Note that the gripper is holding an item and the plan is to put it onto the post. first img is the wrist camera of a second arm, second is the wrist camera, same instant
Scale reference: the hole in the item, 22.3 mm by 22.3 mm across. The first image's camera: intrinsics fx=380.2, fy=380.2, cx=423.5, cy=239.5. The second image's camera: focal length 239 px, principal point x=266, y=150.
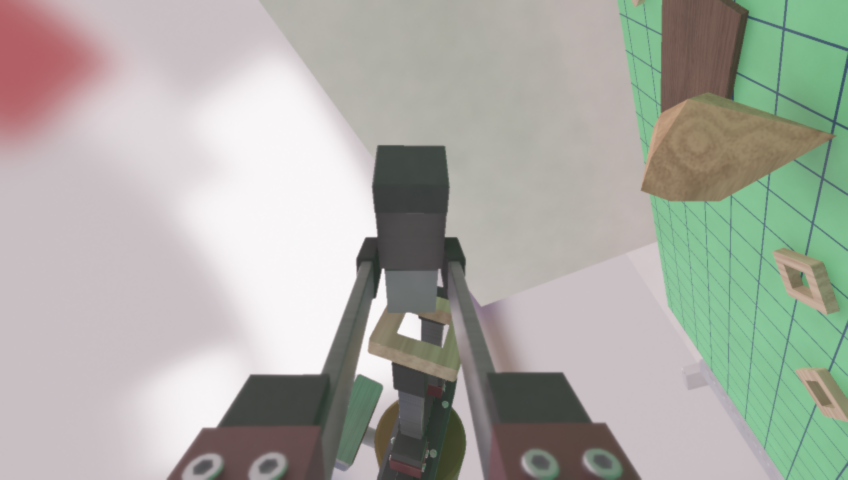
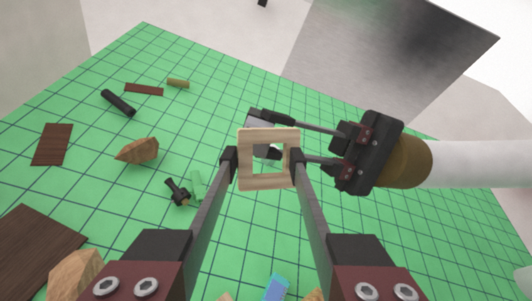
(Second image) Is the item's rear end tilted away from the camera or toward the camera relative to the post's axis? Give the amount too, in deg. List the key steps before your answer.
Leading end at x=266, y=157
10 mm back along its center line: x=270, y=161
If it were straight, that would be at x=266, y=162
The difference has a component of 1.4 px toward the camera
At about 1.47 px/mm, that's 1.4 / 1.47 = 1.0 mm
Its rear end leans asin(1.0 / 10) = 6° that way, so its leading end points away from the camera
Answer: Toward, 6 deg
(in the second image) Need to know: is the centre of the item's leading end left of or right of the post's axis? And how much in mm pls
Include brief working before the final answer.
Leading end at x=266, y=157, post at x=255, y=141
Gap along the axis ≈ 6.1 mm
Pushed straight on, it lands at x=266, y=154
Its miss has a component of 12.5 px right
Scale that way ≈ 1.43 px/mm
Offset = 12.5 / 1.43 = 8.7 mm
Answer: Right, 8.7 mm
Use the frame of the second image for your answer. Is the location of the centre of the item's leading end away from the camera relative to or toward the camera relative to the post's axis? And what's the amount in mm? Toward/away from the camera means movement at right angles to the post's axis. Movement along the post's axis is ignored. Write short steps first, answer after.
The second image: leading end at x=266, y=157, post at x=255, y=141
The first image: leading end at x=424, y=322, post at x=411, y=296
Let g be the gap along the axis, d the offset away from the second image's camera, and s the offset to the right in the second image
s ≈ 8.8 mm
In the second image it looks 9.1 mm out along the axis: 0.27 g + 0.96 d - 0.09 s = 9.1
In the first image it looks 12.2 mm out along the axis: 0.6 g + 0.2 d + 0.77 s = 12.2
Solving: g = 6.2 mm, d = 8.6 mm
Answer: Away, 8.6 mm
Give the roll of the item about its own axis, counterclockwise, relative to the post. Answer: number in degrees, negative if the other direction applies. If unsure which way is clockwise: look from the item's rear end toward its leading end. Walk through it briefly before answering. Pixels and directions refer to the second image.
Across its leading end, its midline runs from x=236, y=158 to x=295, y=156
Matched to the post, that would run from x=238, y=149 to x=293, y=164
So it's rolled about 17° counterclockwise
Answer: 17
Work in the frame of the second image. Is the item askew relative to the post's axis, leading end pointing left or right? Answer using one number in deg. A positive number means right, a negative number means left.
-13
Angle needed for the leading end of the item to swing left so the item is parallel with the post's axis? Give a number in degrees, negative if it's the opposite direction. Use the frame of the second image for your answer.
-13
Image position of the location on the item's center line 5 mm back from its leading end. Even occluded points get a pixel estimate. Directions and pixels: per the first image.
x=423, y=330
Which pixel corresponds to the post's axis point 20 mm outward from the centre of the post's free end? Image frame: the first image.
x=411, y=320
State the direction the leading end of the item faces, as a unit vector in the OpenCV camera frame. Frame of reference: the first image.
[0.16, -0.83, -0.54]
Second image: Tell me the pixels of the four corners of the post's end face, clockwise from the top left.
x=247, y=126, x=271, y=134, x=263, y=156, x=239, y=149
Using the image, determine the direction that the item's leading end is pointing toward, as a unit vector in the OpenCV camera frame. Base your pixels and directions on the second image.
[-0.22, -0.22, 0.95]
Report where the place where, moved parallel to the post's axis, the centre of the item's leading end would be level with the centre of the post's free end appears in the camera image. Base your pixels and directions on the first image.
x=425, y=315
